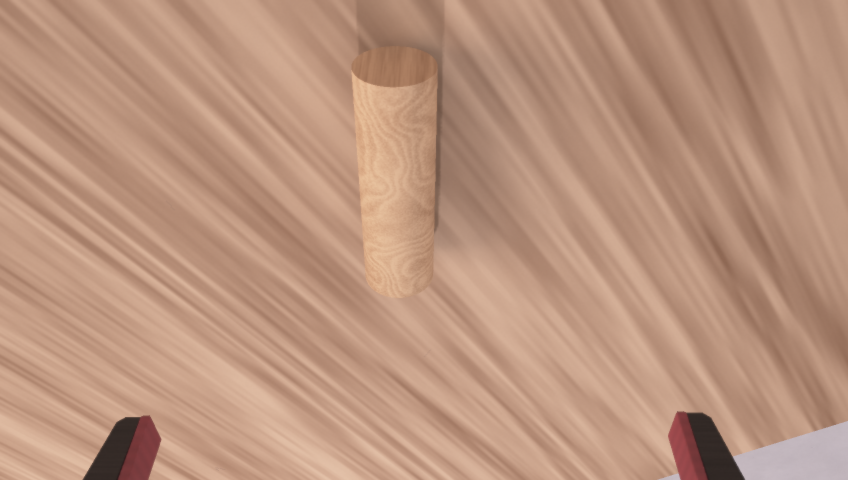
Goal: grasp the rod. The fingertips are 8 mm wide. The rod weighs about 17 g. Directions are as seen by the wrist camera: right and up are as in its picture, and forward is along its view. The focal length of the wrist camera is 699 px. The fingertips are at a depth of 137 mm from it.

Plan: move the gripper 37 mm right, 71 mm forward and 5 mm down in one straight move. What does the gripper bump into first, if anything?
Nothing

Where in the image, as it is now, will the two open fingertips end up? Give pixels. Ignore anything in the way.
(370, 380) and (711, 377)

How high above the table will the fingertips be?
46 mm
